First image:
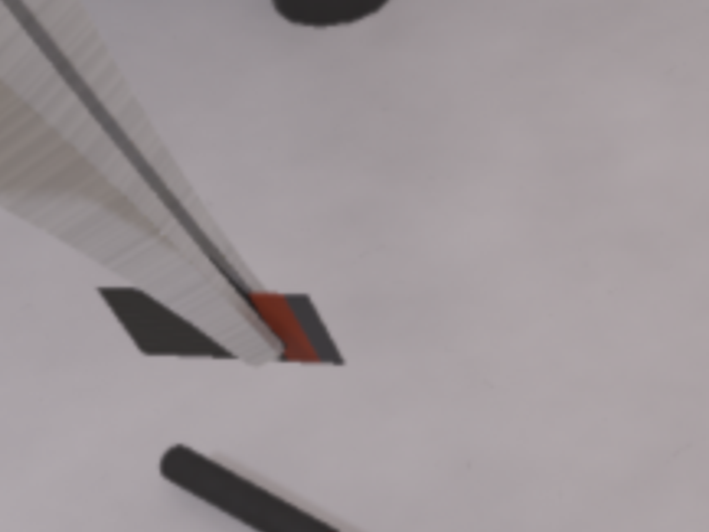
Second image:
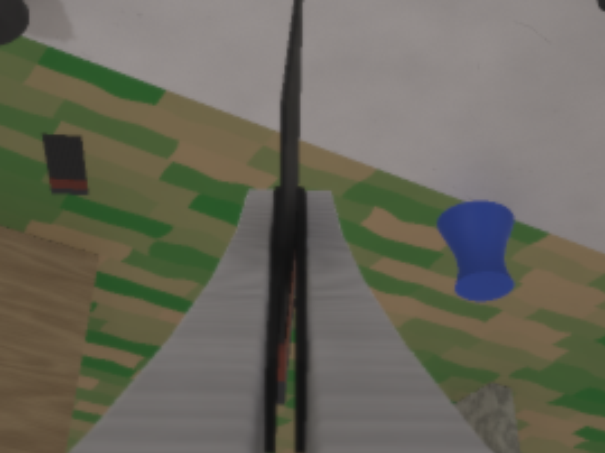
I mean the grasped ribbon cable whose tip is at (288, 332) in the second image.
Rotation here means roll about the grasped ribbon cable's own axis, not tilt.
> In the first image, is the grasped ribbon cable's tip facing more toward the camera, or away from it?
Toward

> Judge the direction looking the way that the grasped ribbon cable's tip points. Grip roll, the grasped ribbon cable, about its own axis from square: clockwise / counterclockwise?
Clockwise

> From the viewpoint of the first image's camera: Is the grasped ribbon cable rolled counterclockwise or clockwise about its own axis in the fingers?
Counterclockwise
